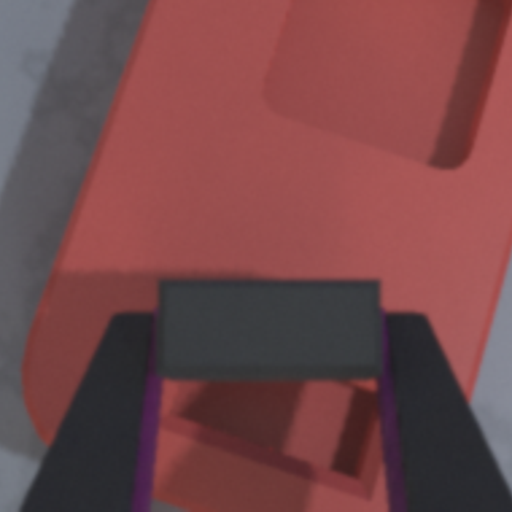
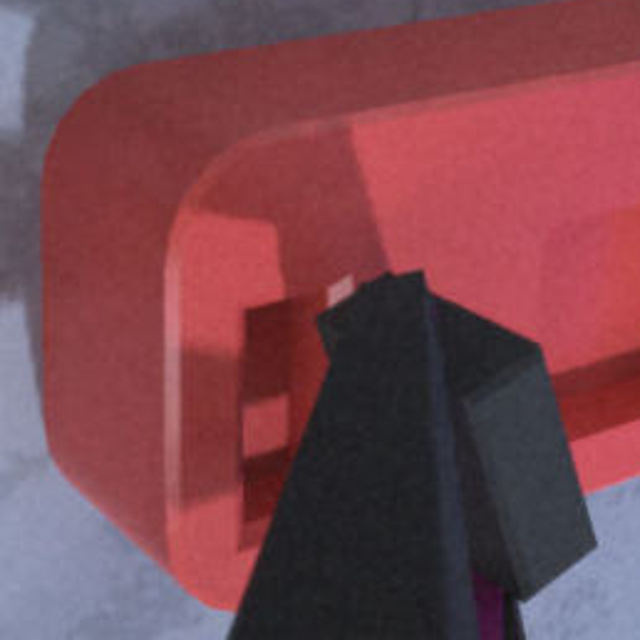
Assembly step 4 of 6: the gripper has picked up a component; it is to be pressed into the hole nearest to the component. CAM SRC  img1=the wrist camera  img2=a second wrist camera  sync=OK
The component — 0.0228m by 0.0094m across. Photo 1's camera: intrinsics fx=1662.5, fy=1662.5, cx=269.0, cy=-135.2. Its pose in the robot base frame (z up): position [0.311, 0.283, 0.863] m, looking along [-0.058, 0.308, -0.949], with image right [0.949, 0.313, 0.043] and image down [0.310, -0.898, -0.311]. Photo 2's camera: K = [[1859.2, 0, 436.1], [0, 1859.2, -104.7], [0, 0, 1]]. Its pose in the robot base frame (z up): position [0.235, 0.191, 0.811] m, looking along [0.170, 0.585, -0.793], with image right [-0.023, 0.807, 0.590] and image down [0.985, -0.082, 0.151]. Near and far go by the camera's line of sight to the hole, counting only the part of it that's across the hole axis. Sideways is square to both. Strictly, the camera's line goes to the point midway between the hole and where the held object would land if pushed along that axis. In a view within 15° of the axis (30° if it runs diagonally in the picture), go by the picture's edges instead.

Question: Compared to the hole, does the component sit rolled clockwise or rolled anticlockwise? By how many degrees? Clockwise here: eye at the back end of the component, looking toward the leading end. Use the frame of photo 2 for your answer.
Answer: 18° anticlockwise
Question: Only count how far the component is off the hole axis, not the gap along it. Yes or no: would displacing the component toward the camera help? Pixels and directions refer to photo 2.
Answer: Yes
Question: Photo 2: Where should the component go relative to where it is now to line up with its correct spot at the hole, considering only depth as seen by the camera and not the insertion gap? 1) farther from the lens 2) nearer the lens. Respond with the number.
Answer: 2
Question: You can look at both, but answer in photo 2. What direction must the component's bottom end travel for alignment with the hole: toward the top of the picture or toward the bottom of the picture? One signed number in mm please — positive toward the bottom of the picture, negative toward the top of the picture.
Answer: 6.8
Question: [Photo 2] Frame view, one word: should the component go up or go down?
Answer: down
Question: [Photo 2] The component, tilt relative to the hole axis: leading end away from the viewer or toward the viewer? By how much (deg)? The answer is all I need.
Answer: 2° away
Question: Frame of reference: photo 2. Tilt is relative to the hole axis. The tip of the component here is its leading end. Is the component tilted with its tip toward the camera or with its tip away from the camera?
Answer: It's tilted 2° with its tip away from the camera.
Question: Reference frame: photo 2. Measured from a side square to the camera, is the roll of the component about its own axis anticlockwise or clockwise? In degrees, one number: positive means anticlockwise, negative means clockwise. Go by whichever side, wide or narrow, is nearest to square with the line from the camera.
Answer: -35
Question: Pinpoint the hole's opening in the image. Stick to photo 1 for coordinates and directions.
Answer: (277, 403)
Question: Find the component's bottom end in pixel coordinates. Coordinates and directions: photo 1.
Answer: (269, 338)
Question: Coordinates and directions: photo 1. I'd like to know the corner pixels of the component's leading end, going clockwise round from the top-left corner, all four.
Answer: (179, 304), (359, 304), (360, 372), (177, 372)
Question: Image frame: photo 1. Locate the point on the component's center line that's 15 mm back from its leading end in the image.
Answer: (269, 331)
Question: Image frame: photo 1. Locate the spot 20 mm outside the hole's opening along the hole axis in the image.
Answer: (287, 403)
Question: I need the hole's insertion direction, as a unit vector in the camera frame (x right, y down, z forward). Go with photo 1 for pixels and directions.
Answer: [-0.04, 0.31, 0.95]
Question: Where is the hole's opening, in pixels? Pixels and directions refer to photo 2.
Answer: (295, 412)
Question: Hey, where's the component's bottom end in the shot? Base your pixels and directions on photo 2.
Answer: (376, 385)
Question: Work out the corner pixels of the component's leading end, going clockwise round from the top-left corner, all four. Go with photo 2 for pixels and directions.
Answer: (318, 317), (378, 279), (431, 449), (374, 489)
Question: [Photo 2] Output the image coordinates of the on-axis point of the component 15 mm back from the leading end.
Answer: (463, 435)
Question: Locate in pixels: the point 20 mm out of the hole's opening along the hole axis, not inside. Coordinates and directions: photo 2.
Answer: (406, 490)
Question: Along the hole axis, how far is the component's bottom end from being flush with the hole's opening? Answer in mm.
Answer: 5.4 mm
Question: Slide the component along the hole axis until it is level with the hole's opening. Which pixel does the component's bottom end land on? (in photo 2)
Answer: (347, 366)
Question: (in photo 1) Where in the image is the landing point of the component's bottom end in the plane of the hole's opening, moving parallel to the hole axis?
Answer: (267, 340)
